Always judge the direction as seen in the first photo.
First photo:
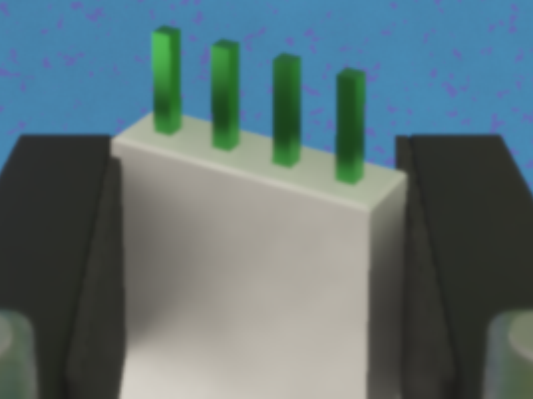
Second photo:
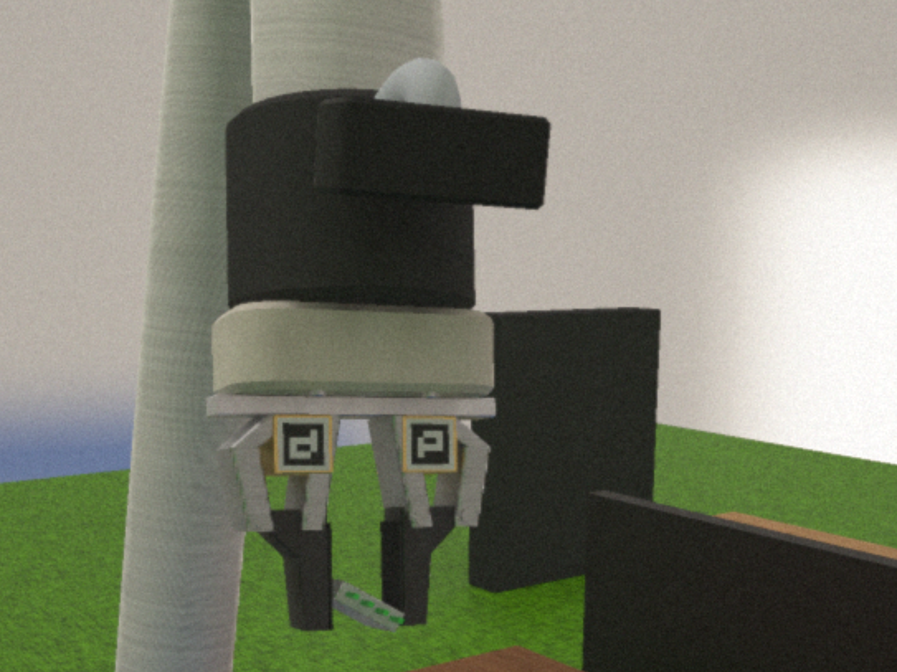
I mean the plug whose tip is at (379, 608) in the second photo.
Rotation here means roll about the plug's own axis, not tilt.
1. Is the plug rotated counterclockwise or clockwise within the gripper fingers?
Clockwise

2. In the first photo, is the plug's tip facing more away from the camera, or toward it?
Toward
